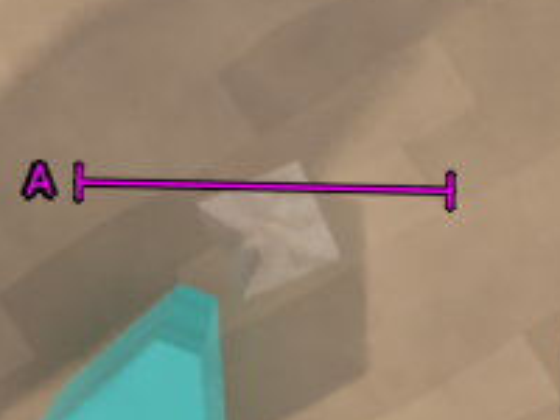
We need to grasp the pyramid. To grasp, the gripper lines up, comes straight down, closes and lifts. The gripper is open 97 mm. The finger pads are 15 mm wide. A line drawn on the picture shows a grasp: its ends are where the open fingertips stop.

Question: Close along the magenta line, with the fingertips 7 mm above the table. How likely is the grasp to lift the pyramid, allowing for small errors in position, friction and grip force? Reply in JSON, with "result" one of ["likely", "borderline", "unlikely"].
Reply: {"result": "unlikely"}
